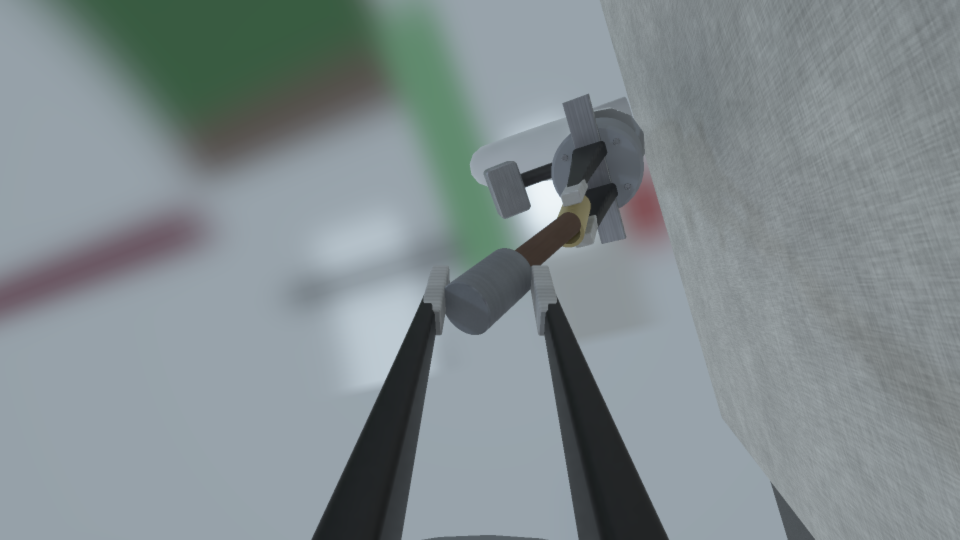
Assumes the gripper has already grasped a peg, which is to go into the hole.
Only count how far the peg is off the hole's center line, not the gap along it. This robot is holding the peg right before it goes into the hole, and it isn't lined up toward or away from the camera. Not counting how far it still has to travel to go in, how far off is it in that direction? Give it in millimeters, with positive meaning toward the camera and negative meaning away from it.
+5.7 mm
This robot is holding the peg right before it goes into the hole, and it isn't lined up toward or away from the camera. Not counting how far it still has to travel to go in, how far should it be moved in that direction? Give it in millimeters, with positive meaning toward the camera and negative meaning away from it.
-5.7 mm
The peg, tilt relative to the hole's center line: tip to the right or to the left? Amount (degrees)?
right, 16°
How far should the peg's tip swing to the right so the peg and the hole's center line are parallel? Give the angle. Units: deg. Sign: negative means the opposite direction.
-16
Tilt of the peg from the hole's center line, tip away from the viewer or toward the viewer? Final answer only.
toward
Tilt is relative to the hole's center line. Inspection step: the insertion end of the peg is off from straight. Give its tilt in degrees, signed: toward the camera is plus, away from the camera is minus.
5°
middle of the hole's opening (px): (568, 233)
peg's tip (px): (569, 223)
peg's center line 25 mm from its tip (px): (546, 242)
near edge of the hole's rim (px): (571, 222)
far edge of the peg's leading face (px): (566, 234)
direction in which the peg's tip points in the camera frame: [0.55, -0.40, 0.73]
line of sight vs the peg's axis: 30°
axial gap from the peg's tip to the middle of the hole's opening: 1.8 mm
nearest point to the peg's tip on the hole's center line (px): (567, 234)
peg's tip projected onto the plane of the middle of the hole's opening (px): (570, 222)
